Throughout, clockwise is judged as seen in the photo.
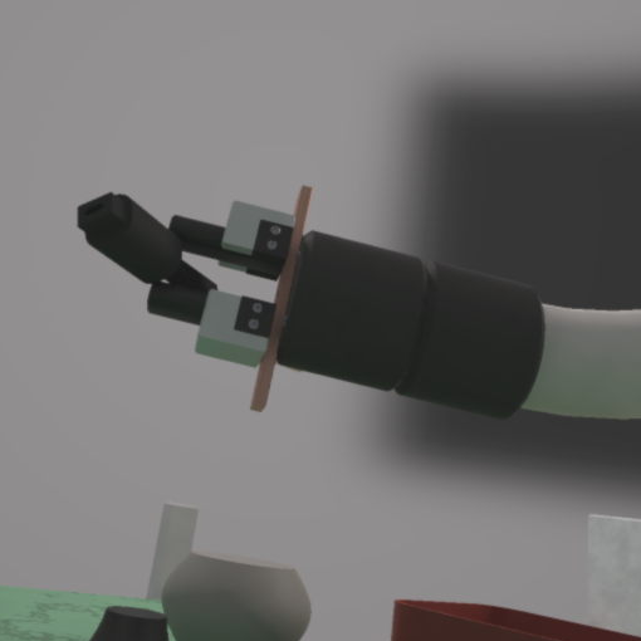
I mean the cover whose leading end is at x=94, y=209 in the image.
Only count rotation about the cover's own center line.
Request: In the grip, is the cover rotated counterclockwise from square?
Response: Yes
